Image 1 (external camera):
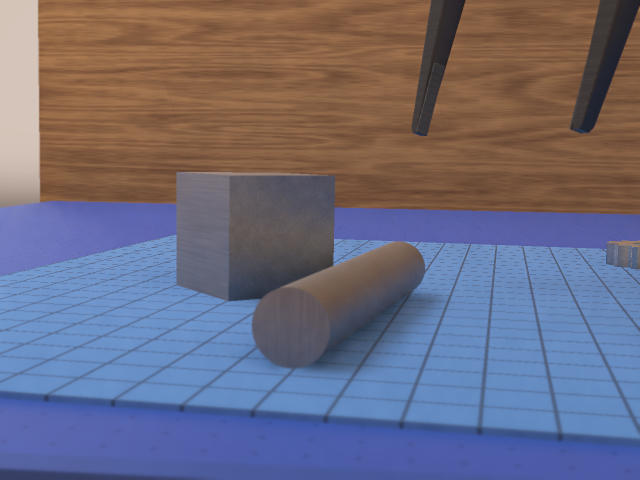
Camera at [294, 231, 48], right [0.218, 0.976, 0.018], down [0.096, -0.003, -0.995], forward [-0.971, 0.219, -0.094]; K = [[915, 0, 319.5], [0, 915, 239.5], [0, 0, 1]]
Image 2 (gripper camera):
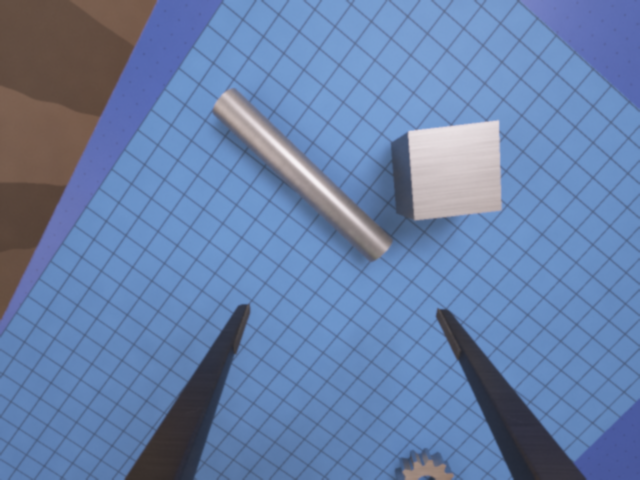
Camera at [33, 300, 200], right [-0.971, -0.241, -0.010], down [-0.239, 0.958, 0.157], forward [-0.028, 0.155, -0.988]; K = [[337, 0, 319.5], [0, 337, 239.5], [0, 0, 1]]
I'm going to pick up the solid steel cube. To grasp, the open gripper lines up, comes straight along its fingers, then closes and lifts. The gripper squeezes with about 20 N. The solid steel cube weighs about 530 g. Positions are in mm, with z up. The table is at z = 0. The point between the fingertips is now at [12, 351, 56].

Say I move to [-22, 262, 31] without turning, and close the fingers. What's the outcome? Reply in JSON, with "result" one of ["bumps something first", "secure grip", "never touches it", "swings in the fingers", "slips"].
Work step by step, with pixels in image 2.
Open fingertips: [368, 134] and [541, 137]
Their height above the table: 31 mm
Way in: clear.
The fingers overlap it by 11 mm from their tips.
Width at the pads: 41 mm
Once gripped, the pads press on it head-on.
Weight: about 530 g
Center of mass: [440, 173]
The pads can hold that.
Answer: {"result": "secure grip"}

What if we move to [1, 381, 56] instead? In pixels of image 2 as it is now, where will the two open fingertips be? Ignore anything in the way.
[258, 372] and [438, 377]

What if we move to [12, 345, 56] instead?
[252, 296] and [439, 301]

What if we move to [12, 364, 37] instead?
[253, 318] and [416, 322]

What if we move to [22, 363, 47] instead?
[227, 319] and [401, 323]
